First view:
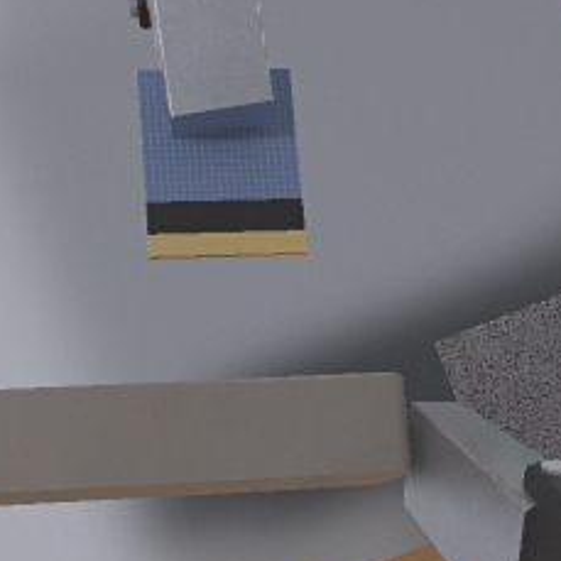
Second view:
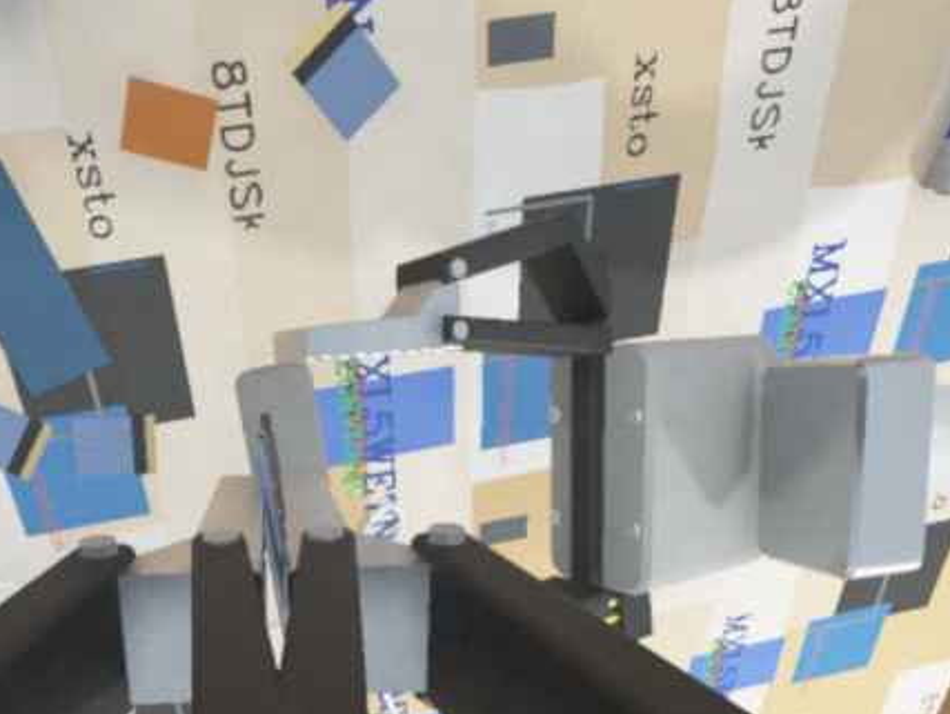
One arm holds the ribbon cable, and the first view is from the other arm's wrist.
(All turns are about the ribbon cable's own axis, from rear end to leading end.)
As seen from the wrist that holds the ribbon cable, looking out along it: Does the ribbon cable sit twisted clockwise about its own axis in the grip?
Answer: no
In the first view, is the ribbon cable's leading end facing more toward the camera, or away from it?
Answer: toward
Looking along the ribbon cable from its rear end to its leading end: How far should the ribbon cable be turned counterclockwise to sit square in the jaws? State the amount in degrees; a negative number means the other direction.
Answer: -8
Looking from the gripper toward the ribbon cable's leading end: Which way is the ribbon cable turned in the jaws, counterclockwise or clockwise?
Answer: counterclockwise
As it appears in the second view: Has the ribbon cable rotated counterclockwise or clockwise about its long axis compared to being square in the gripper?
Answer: counterclockwise
